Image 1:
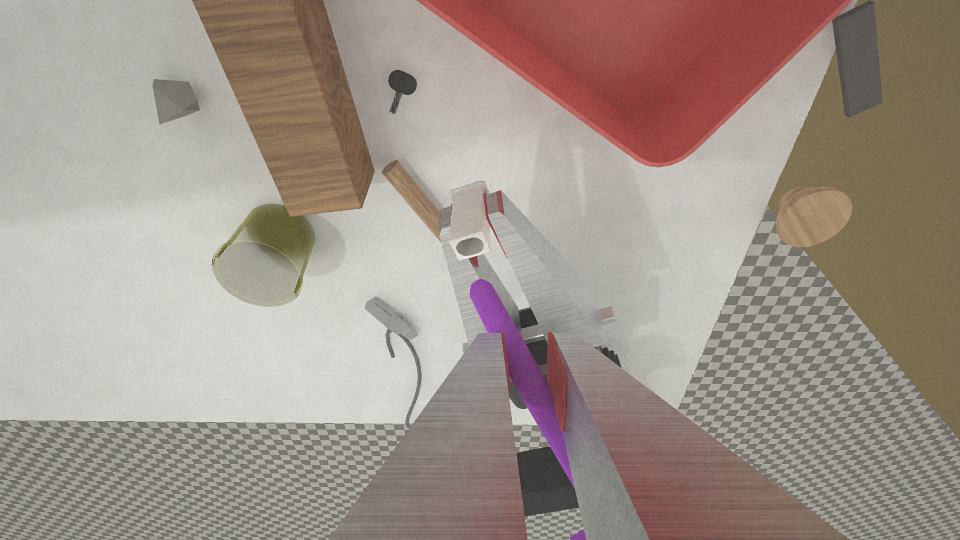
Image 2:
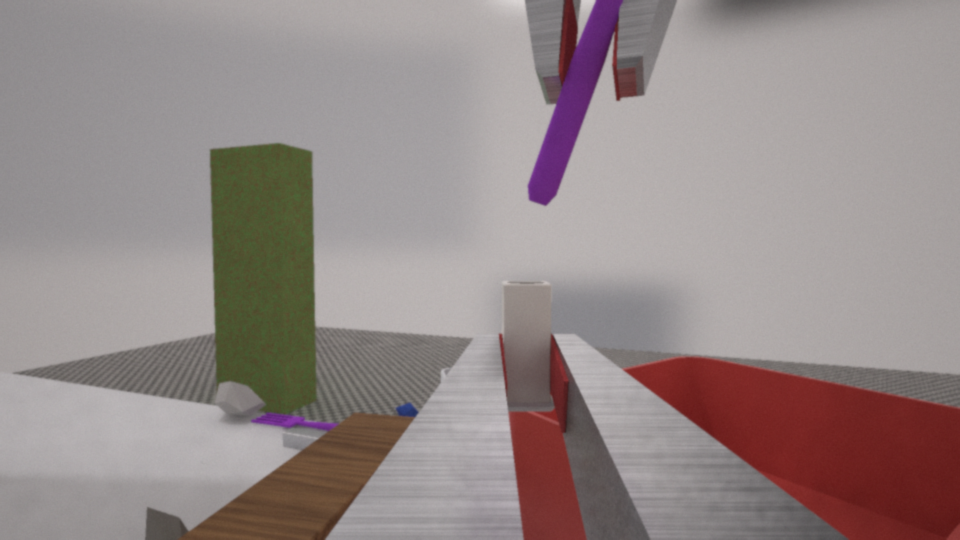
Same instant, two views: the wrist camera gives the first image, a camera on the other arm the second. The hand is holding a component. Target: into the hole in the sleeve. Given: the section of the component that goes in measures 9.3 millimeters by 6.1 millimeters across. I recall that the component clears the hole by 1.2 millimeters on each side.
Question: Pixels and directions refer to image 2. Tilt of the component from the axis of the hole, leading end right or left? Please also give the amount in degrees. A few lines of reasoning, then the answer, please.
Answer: Leading end at (537, 203)
50 mm back along its center line: (596, 36)
If it were straight, that would be at (538, 35)
The difference has a component of 57.0 px right
At about 3.45 px/mm, that's 57.0 / 3.45 = 16.5 mm
Its back end leans asin(16.5 / 50) = 19° that way, so its leading end points left
=> Left, 19°
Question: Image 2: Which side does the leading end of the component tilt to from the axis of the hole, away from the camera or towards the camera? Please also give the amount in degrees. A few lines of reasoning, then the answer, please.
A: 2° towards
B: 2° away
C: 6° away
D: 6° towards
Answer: If it were straight, the component would be seen about 94° from end-on
It's seen about 88° from end-on
Its back end leans 94 - 88 = 6° towards the camera, so its leading end points away from the camera
=> C
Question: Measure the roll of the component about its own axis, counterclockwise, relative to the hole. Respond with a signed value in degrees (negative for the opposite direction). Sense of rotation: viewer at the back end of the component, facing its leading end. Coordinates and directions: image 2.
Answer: 5
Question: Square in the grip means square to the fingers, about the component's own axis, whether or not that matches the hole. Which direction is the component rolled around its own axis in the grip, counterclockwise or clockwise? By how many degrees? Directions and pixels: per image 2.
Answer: Counterclockwise, 25°
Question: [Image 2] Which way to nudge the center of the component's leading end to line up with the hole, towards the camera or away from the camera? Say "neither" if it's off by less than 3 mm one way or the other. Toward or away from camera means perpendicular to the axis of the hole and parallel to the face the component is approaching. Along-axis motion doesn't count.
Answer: neither
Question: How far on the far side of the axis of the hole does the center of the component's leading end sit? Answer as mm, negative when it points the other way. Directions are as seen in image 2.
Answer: 0.7
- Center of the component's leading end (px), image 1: (477, 284)
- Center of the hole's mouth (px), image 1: (470, 246)
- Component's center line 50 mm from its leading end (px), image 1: (534, 391)
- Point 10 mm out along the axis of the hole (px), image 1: (469, 262)
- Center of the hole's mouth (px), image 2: (525, 282)
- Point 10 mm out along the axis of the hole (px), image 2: (526, 250)
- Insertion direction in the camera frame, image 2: [0.00, 1.00, 0.07]
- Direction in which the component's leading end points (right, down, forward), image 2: [-0.32, 0.93, 0.20]
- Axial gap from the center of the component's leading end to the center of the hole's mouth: 24.4 mm
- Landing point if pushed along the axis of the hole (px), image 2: (536, 282)
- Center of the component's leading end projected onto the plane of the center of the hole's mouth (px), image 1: (477, 243)
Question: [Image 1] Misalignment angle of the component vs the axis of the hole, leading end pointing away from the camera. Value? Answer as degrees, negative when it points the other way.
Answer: -1
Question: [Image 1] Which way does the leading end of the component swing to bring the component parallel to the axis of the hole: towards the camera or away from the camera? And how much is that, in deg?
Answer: Away, 1°
